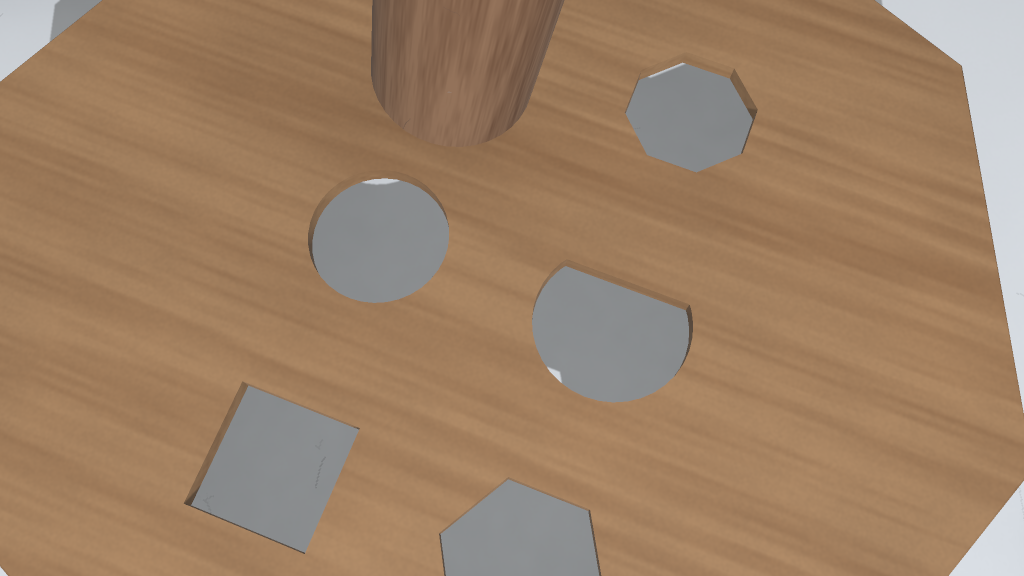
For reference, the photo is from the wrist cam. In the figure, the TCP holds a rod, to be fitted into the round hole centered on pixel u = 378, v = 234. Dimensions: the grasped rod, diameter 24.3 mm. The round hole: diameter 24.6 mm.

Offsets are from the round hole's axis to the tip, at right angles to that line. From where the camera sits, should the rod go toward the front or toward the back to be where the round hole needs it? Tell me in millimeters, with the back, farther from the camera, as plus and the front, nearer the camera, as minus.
-11.5 mm
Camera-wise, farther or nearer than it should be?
Farther
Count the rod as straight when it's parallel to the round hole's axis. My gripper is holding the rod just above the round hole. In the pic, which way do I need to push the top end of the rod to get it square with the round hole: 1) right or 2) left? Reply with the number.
2
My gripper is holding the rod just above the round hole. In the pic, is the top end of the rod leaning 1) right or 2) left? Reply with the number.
1
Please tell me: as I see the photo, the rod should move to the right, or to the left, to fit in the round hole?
To the left
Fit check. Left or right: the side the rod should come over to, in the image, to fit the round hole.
Left
